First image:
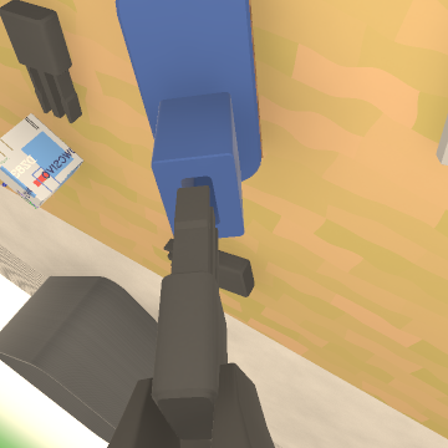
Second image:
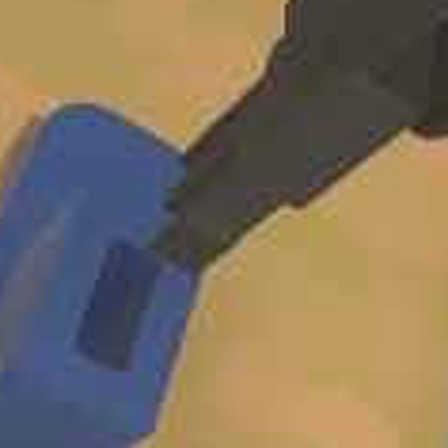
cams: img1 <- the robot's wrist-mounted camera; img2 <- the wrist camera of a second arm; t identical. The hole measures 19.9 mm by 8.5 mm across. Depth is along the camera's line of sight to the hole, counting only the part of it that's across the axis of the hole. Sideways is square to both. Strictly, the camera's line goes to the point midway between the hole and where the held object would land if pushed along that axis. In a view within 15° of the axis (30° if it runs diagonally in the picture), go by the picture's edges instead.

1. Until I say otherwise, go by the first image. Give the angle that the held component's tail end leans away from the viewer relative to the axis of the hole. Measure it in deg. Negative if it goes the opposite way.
0.0
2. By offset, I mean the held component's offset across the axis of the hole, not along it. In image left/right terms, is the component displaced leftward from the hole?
Yes
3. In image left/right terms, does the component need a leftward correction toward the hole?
No
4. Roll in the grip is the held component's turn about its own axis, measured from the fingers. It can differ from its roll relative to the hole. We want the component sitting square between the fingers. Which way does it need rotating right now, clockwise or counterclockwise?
It needs rotating counterclockwise, by 15.4°.
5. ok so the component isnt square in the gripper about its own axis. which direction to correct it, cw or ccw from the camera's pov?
ccw
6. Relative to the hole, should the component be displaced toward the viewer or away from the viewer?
Away from the viewer
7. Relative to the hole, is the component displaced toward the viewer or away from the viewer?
Toward the viewer
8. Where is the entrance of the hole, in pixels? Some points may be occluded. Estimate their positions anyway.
(201, 202)
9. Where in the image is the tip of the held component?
(198, 211)
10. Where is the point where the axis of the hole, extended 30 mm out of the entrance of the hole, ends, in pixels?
(199, 294)
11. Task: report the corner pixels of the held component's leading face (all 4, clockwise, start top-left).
(176, 188), (208, 185), (218, 232), (189, 234)
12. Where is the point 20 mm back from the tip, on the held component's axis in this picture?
(197, 279)
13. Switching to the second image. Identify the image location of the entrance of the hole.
(119, 304)
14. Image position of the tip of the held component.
(187, 214)
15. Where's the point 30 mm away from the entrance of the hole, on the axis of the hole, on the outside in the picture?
(224, 214)
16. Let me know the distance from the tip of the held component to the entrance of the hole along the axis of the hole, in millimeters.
12.8
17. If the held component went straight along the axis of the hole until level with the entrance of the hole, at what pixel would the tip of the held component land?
(146, 251)
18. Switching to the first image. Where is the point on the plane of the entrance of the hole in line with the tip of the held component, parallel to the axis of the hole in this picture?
(199, 176)
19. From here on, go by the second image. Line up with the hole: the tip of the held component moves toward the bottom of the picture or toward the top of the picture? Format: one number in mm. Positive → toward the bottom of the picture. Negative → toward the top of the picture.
3.2
